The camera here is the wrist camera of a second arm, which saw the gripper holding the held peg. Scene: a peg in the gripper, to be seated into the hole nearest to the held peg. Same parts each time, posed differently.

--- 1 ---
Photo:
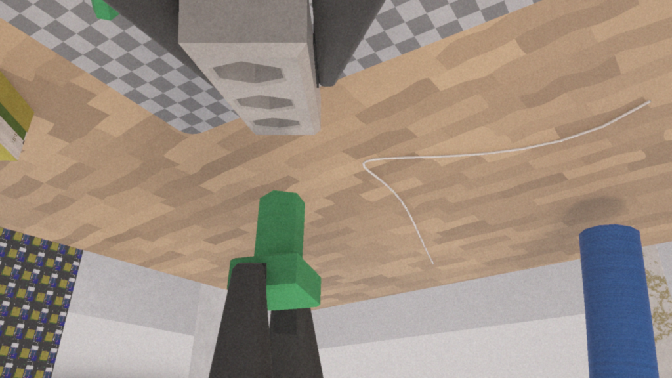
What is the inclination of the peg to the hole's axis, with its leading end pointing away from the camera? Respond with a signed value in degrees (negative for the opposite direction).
24
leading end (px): [282, 200]

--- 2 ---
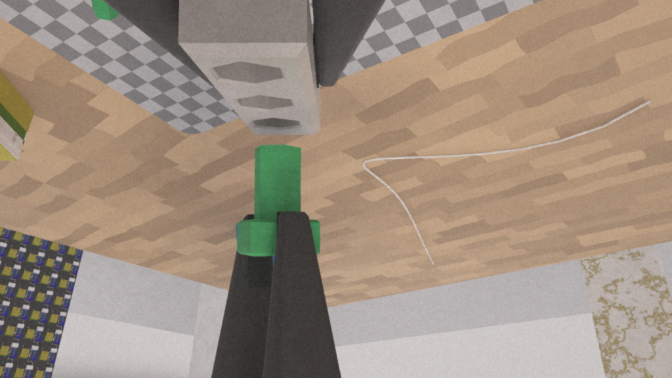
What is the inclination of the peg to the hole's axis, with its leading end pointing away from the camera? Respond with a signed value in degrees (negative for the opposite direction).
0
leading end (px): [277, 148]

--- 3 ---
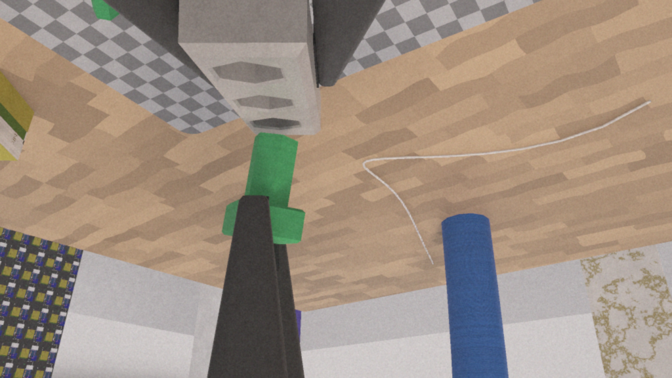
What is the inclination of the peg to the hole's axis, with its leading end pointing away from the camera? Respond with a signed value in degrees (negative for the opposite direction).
4
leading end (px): [276, 139]
